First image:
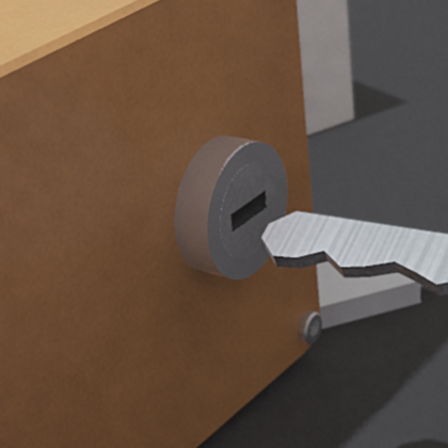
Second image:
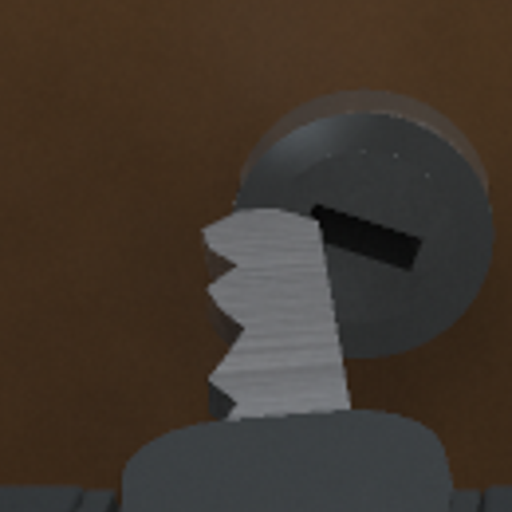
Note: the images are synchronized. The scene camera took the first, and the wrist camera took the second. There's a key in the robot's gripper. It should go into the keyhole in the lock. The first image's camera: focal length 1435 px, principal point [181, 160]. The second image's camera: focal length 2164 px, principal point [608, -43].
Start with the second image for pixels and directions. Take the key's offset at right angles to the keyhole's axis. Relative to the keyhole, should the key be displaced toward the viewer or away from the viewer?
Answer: Away from the viewer
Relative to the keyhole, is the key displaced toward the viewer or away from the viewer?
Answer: Toward the viewer
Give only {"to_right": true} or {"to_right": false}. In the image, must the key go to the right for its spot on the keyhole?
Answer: {"to_right": true}
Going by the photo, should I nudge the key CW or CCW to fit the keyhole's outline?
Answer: Nudge it 22° CW.
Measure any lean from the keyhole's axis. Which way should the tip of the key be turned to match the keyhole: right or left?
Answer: Right
